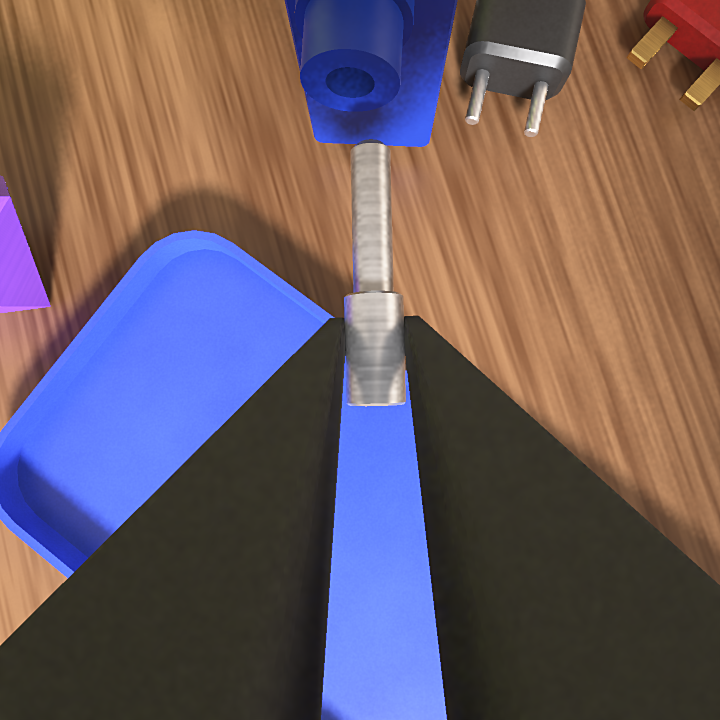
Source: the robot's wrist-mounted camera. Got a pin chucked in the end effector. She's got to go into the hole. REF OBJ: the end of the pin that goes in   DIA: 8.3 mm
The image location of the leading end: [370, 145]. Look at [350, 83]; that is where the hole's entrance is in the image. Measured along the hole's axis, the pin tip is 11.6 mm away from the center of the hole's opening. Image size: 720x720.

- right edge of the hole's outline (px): [374, 85]
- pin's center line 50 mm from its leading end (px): [375, 386]
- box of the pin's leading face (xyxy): [356, 139, 383, 150]
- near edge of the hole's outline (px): [350, 67]
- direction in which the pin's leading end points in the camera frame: [-0.02, -1.00, 0.04]
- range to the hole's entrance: 12.3 cm
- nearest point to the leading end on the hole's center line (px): [346, 137]
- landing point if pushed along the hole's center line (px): [373, 92]
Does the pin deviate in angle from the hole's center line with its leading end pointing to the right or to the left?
left
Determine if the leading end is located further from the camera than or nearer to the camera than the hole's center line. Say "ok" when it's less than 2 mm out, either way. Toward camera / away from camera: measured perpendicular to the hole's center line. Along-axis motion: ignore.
further
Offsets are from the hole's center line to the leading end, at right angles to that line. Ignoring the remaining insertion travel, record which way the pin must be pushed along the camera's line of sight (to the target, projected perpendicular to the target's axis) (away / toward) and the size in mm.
Toward, 2.5 mm
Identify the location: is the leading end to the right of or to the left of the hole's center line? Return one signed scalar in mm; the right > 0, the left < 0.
4.9
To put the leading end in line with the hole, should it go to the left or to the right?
left
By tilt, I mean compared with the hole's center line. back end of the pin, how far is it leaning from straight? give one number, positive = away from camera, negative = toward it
+4°
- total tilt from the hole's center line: 6 degrees
